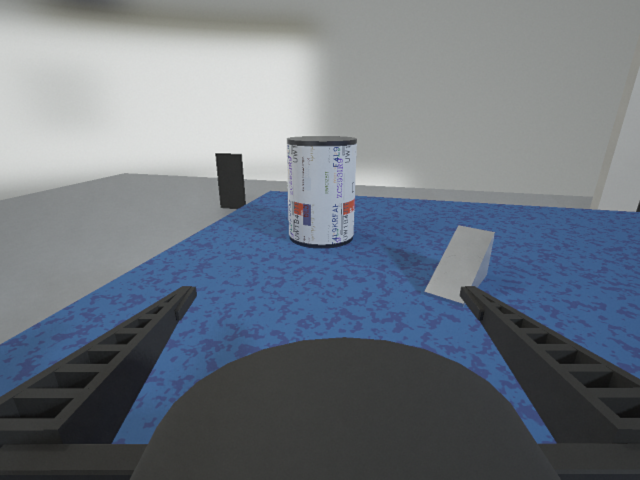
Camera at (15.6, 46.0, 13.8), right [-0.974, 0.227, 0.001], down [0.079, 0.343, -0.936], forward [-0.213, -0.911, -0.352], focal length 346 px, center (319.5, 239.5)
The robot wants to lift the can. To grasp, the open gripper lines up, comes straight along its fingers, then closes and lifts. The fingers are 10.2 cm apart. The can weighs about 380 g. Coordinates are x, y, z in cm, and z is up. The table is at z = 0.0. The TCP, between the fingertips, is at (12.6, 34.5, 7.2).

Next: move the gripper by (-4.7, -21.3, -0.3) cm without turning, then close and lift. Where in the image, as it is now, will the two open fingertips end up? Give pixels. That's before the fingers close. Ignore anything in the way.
(268, 184) and (372, 184)

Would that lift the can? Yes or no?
No
